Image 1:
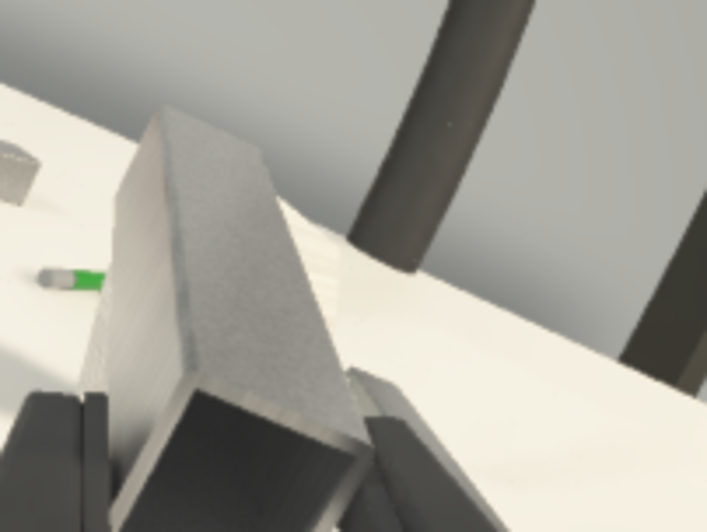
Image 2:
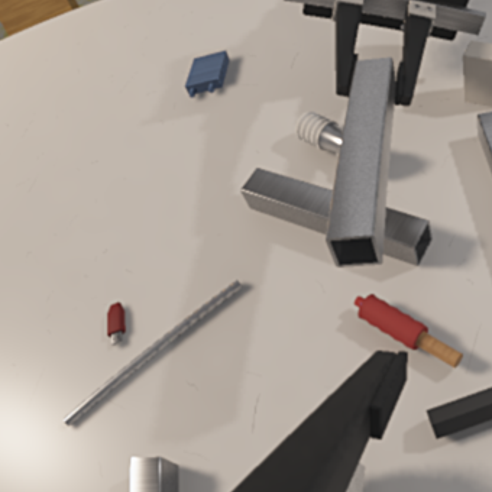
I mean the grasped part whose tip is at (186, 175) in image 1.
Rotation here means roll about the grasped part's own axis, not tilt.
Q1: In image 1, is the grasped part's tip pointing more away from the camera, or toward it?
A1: Away

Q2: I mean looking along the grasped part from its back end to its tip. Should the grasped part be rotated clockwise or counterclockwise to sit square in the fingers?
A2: Counterclockwise
